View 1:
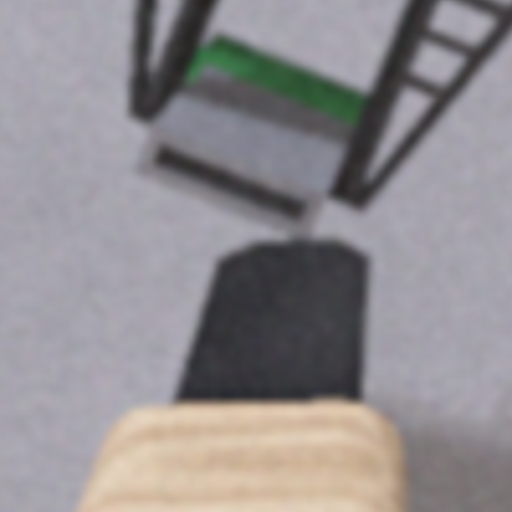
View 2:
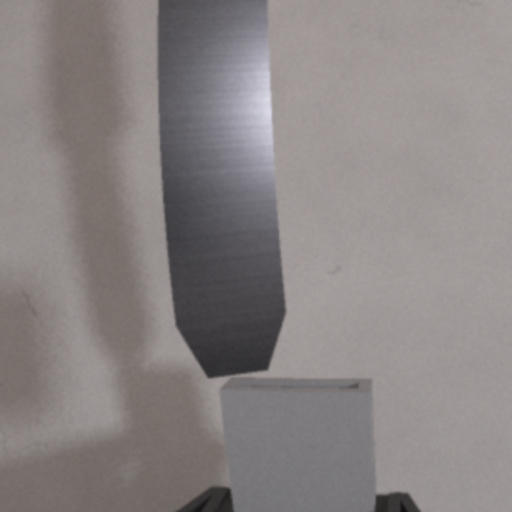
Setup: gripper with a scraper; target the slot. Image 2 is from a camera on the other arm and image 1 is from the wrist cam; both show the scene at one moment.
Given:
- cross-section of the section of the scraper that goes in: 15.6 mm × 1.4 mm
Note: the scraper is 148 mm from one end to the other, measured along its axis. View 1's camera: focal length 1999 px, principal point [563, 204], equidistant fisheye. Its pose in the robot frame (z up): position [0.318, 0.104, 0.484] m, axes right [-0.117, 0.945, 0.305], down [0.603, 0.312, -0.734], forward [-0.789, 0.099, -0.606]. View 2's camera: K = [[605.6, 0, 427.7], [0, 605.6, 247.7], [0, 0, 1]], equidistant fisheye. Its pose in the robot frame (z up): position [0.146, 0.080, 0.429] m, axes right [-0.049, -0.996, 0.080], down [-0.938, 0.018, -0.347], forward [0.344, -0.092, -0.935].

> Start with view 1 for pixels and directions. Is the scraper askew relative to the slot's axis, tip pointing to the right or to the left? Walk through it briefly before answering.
Tip at [298, 242]
50 mm back along its center line: [266, 410]
If it were straight, that would be at [236, 391]
The difference has a component of 29.2 px to the right
At about 12.11 px/mm, that's 29.2 / 12.11 = 2.4 mm
Its rear end leans asin(2.4 / 50) = 3° that way, so its tip points to the left
=> left

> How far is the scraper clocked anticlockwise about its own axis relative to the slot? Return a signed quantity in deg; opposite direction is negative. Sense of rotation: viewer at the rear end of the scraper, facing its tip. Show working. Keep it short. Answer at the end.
Across its tip, its midline runs from [257, 243] to [339, 241]
Matched to the slot, that would run from [259, 227] to [336, 257]
So it's rolled about 23° anticlockwise
=> +23

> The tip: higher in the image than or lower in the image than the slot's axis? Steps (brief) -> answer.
Tip at [298, 242], slot at [229, 183]
Gap along the axis ≈ 0.4 mm
Pushed straight in, it lands at [298, 241]
Its miss has a component of 58.1 px toward the bottom of the picture
Scale that way ≈ 9.23 px/mm
Offset = 58.1 / 9.23 = 6.3 mm
=> lower

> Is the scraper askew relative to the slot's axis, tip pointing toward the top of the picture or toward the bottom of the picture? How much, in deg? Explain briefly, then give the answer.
Tip at [298, 242]
50 mm back along its center line: [266, 410]
If it were straight, that would be at [236, 391]
The difference has a component of 19.2 px toward the bottom of the picture
At about 11.61 px/mm, that's 19.2 / 11.61 = 1.7 mm
Its rear end leans asin(1.7 / 50) = 2° that way, so its tip points toward the top of the picture
=> 2° up
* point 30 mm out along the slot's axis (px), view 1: [185, 255]
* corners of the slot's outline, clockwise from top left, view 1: [160, 142], [307, 202], [298, 224], [151, 164]
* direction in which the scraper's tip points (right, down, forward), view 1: [-0.08, -0.26, 0.96]
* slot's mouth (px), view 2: [296, 384]
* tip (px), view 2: [237, 374]
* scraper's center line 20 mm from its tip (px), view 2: [222, 231]
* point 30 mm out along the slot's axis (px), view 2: [288, 156]
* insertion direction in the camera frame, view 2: [0.01, 1.00, 0.09]
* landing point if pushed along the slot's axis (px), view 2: [238, 376]

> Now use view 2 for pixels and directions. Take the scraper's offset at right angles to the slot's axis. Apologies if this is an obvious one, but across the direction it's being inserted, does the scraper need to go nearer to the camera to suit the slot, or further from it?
nearer

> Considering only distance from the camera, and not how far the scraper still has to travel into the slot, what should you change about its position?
Move it closer to the camera
